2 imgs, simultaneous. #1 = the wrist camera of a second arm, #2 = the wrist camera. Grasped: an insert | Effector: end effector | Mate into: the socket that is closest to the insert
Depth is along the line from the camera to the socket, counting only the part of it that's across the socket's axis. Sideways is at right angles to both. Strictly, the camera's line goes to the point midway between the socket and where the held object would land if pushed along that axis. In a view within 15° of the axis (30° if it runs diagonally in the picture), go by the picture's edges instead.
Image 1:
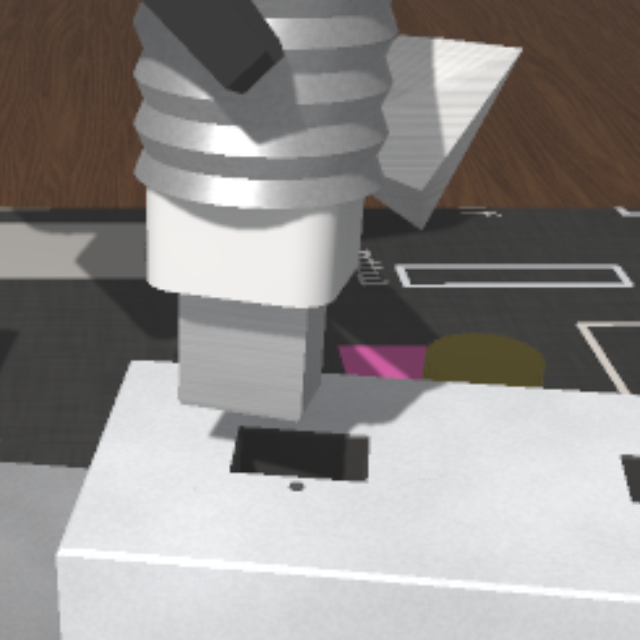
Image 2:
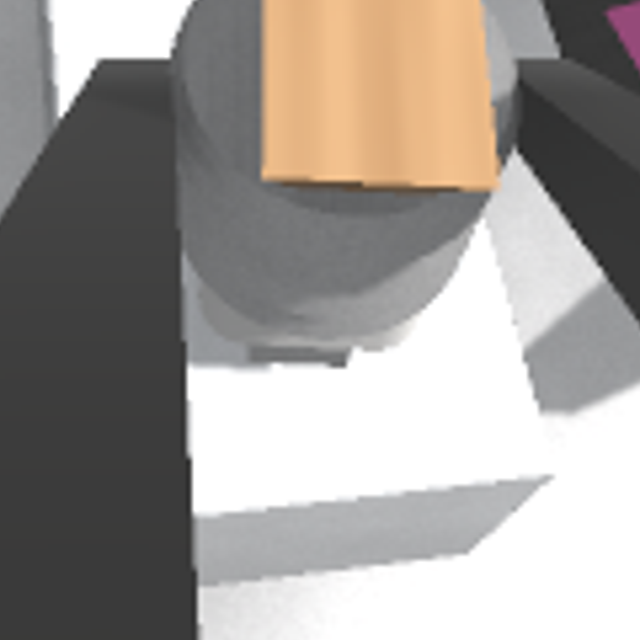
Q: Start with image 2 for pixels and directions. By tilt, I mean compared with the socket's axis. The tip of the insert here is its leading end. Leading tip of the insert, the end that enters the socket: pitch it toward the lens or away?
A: Toward the lens
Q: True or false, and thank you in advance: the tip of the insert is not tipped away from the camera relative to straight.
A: False
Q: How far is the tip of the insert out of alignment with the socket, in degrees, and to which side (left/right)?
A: 3 degrees, right
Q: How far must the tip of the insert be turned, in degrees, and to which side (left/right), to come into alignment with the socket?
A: 3 degrees, left
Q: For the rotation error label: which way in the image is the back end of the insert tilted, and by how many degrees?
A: Left, 3°
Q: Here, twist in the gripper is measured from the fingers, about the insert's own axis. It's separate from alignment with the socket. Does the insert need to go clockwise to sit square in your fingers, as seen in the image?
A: No
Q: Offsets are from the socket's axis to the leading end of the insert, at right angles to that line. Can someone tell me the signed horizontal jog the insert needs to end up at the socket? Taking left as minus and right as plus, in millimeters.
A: -3.8 mm
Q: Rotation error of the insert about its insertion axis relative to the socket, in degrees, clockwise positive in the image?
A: +10
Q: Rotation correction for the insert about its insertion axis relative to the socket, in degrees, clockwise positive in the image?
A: -10
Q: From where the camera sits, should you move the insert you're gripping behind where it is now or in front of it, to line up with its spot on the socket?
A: Behind
